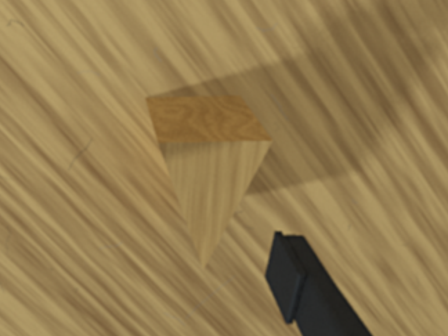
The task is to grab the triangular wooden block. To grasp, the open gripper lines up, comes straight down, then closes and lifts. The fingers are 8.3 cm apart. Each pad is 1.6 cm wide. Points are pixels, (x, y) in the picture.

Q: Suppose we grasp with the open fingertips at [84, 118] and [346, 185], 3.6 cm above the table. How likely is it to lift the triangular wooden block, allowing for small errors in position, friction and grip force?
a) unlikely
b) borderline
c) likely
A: a
